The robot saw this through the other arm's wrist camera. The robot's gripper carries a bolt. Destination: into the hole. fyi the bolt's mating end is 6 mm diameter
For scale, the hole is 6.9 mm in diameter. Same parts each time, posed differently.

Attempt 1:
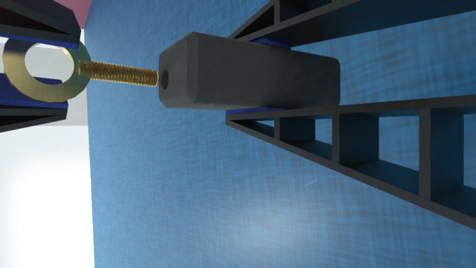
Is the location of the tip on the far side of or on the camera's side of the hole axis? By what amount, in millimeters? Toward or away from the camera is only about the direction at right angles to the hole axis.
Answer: 4 mm to the far side
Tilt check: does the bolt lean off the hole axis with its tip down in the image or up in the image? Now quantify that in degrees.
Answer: 2 deg down

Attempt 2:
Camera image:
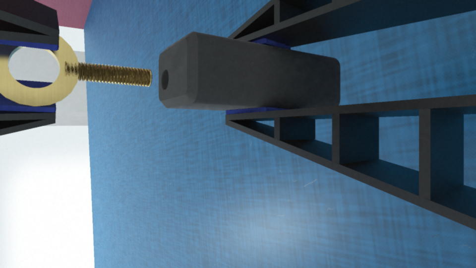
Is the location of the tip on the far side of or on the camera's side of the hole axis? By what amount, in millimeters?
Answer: 0 mm
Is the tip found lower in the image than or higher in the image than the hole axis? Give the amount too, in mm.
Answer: 0 mm
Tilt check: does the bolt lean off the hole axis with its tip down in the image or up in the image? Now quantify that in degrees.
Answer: 0 deg

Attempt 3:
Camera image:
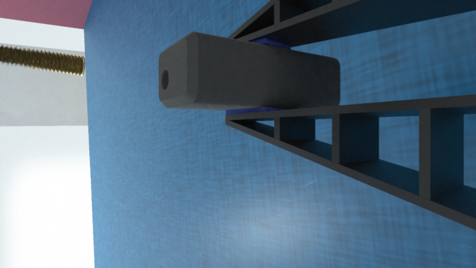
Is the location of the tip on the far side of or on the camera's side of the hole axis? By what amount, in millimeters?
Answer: 0 mm
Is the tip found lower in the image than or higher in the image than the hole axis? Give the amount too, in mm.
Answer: 2 mm higher
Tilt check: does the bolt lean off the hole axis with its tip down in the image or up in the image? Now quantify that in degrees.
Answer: 3 deg down

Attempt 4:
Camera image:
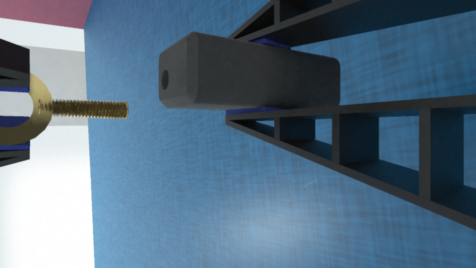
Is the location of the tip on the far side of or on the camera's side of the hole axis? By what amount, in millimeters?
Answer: 3 mm to the far side
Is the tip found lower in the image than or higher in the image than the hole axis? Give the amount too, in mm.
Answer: 11 mm lower
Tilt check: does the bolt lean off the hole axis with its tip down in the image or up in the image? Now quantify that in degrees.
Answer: 0 deg

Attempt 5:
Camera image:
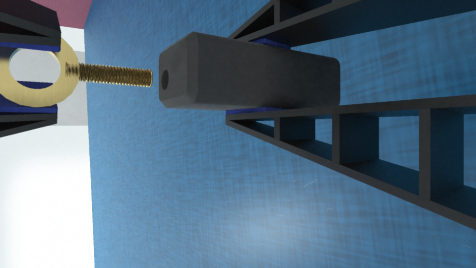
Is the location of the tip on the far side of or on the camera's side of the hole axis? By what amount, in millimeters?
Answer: 0 mm
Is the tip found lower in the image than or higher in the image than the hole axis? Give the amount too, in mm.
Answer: 0 mm
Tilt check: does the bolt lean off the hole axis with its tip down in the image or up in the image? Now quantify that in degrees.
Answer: 0 deg
